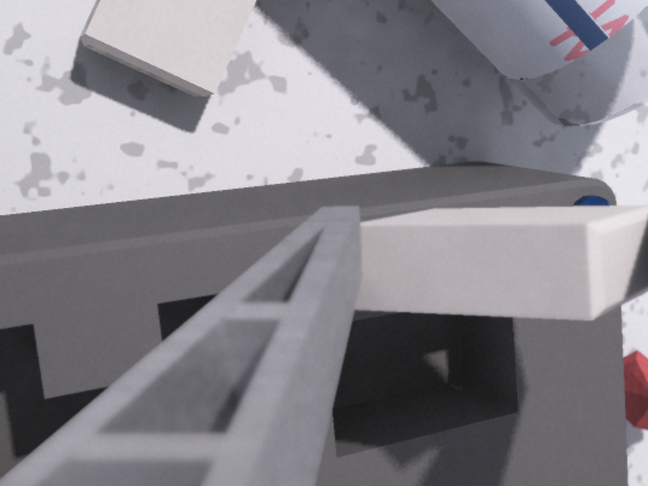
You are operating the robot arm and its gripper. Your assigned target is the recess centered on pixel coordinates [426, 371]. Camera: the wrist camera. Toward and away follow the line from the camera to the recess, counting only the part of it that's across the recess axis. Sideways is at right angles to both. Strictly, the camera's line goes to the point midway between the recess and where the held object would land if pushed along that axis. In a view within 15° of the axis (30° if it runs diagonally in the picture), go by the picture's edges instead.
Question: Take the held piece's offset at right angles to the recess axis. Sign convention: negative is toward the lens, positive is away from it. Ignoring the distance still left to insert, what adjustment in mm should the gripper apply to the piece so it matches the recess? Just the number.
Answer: 16
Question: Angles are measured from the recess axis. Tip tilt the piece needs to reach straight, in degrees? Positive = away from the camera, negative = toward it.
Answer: +27.1°
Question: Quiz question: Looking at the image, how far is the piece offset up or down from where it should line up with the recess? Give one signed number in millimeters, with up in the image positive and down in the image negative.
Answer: +10 mm
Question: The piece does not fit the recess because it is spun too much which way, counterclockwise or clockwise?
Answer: clockwise
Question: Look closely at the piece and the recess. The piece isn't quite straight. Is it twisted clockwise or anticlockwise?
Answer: clockwise
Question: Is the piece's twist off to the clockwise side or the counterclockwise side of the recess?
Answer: clockwise
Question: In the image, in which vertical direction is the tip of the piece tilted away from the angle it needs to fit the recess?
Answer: Down
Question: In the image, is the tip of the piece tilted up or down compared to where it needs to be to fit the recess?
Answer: down
